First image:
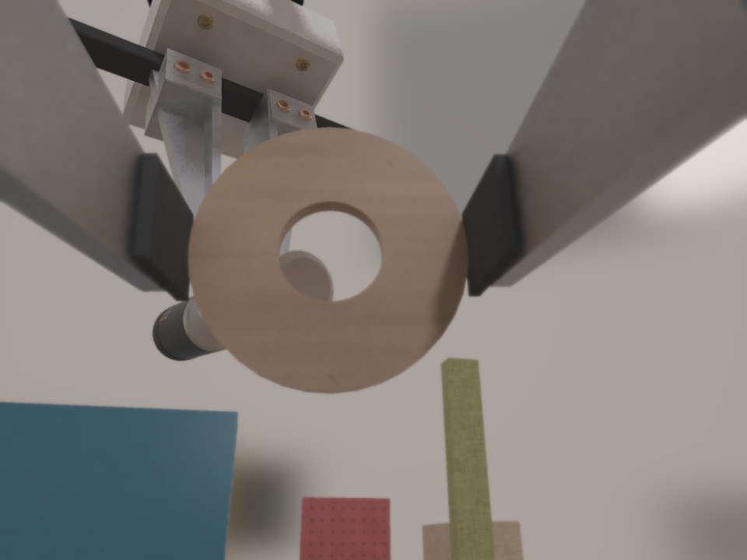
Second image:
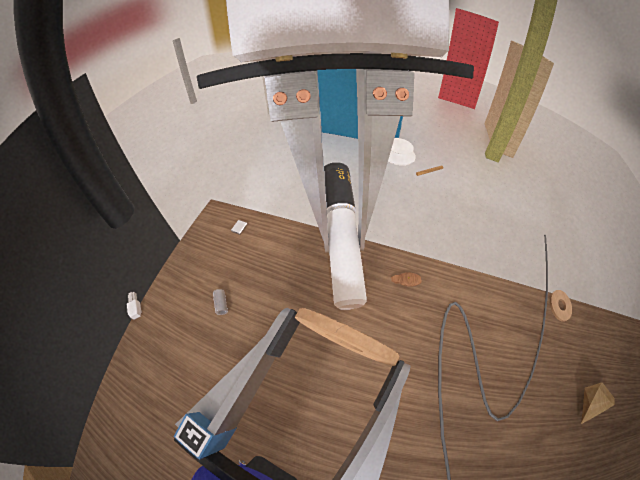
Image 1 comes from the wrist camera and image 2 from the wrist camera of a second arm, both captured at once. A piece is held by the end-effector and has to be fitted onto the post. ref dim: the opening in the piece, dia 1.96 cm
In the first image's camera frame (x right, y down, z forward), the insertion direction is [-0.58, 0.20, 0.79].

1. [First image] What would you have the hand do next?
Tilt the piece's tail end 17 deg toward the bottom of the picture and 28 deg away from the viewer, pivoting on its leading end. Shift the piece 3.1 mm toward the bottom of the picture. Then push it straight on.
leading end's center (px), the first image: (330,258)
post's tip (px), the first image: (306,284)
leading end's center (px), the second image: (348,334)
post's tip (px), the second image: (350,306)
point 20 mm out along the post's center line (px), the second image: (354,347)
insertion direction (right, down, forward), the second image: [-0.07, -0.89, 0.44]
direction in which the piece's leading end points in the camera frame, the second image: [0.46, -0.80, 0.38]
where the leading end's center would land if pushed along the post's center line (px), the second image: (345,306)
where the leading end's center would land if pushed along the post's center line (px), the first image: (297,272)
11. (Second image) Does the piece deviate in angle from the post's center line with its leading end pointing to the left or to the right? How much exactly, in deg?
right, 32 deg
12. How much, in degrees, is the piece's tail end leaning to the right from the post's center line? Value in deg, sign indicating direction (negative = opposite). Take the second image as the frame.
-32
